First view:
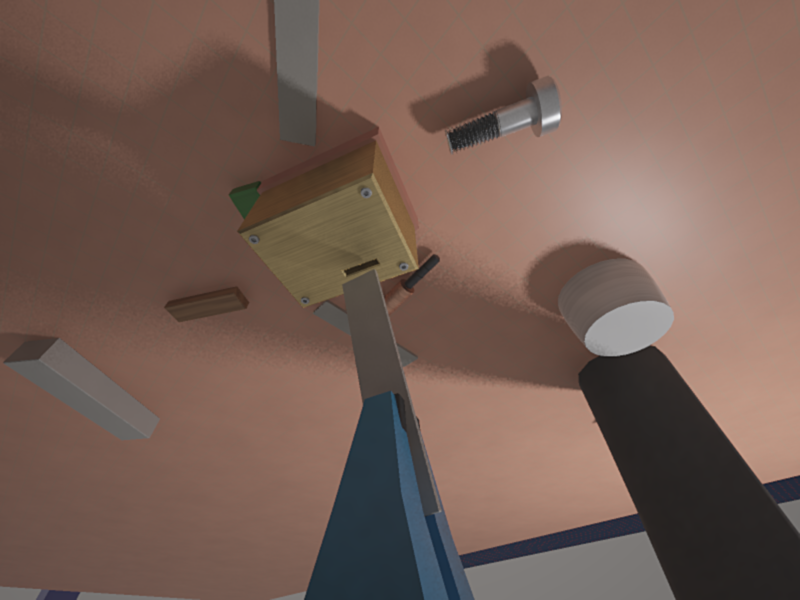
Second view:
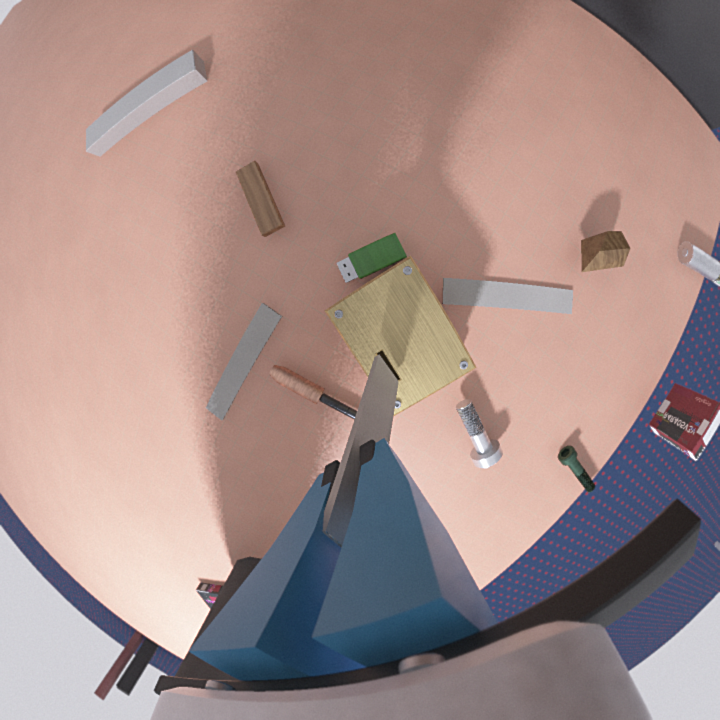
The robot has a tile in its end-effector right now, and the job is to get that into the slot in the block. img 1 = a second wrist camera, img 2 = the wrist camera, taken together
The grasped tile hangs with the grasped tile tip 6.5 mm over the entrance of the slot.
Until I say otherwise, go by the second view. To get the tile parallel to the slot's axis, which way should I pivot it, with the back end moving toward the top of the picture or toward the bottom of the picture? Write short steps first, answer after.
Tip at [386, 369]
50 mm back along its center line: [371, 435]
If it were straight, that would be at [385, 405]
The difference has a component of 31.6 px toward the bottom of the picture
At about 2.71 px/mm, that's 31.6 / 2.71 = 11.7 mm
Its back end leans asin(11.7 / 50) = 14° that way, so its tip points toward the top of the picture
Answer: up
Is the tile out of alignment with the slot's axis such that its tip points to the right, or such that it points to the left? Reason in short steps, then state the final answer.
Tip at [386, 369]
50 mm back along its center line: [371, 435]
If it were straight, that would be at [385, 405]
The difference has a component of 13.2 px to the left
At about 2.96 px/mm, that's 13.2 / 2.96 = 4.5 mm
Its back end leans asin(4.5 / 50) = 5° that way, so its tip points to the right
Answer: right
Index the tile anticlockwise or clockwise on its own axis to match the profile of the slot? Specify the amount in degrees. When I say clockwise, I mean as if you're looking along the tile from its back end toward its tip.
clockwise, 1 degree
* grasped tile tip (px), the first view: [359, 278]
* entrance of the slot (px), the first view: [361, 267]
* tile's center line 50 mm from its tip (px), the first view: [380, 374]
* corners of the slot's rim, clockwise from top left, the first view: [343, 271], [376, 259], [379, 264], [346, 276]
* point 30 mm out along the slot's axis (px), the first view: [355, 312]
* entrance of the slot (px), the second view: [388, 366]
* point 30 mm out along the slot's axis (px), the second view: [388, 383]
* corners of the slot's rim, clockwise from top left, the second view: [376, 353], [382, 350], [400, 379], [395, 382]
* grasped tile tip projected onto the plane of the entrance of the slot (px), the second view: [386, 366]
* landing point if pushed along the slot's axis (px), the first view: [360, 269]
